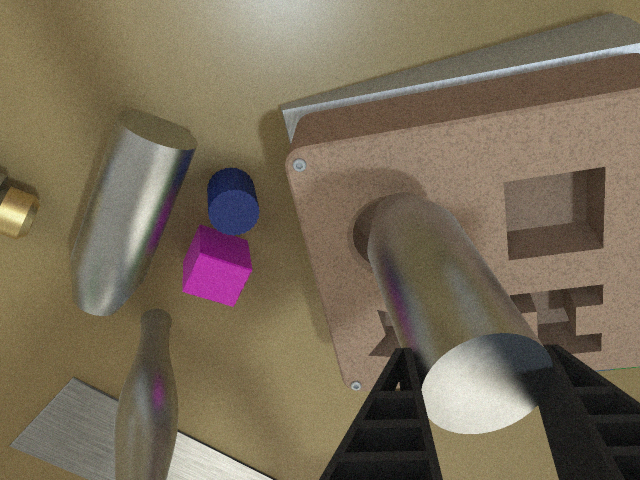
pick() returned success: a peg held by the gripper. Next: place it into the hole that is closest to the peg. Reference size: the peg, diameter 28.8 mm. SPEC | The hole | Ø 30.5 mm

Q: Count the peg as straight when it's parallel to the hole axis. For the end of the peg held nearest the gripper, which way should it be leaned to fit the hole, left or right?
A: left
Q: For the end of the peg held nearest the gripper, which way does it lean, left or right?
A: right
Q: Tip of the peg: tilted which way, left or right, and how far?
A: 12° to the left
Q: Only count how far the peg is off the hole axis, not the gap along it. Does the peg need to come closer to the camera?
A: No.
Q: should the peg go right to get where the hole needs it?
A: no
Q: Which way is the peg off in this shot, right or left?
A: It's off to the right.
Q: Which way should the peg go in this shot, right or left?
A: It should go left.
